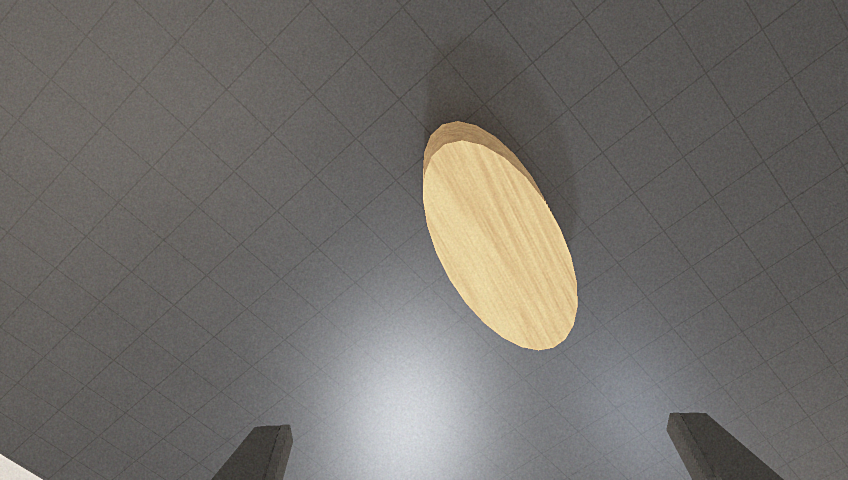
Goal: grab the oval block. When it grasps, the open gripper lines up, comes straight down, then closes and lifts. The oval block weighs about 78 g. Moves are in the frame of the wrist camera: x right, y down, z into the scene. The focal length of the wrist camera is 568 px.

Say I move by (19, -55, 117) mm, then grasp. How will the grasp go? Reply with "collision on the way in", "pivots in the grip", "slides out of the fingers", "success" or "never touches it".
success

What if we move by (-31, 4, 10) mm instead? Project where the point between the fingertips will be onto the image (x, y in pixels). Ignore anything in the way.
(359, 429)

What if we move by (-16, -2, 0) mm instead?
(413, 418)

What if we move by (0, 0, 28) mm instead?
(469, 395)
